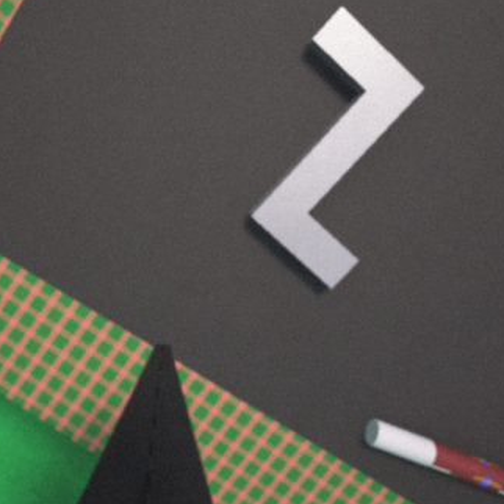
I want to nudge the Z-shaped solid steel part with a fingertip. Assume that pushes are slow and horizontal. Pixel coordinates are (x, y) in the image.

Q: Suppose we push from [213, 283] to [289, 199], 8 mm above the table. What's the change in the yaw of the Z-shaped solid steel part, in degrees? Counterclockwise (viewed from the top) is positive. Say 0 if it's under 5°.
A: 0
